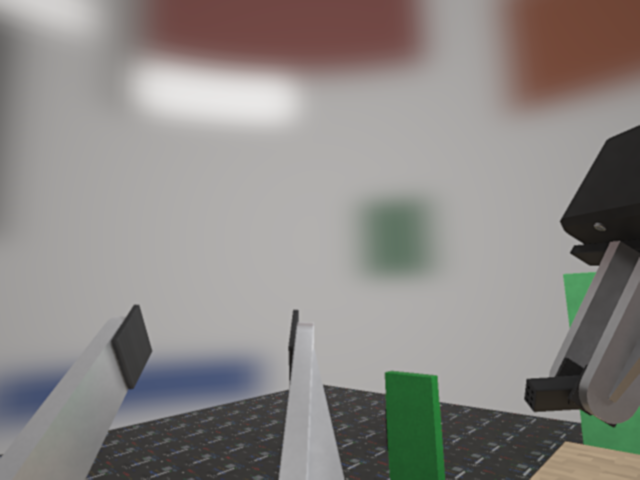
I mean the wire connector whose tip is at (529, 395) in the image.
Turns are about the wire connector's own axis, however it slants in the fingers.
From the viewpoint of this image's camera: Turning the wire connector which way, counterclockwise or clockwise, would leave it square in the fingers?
counterclockwise
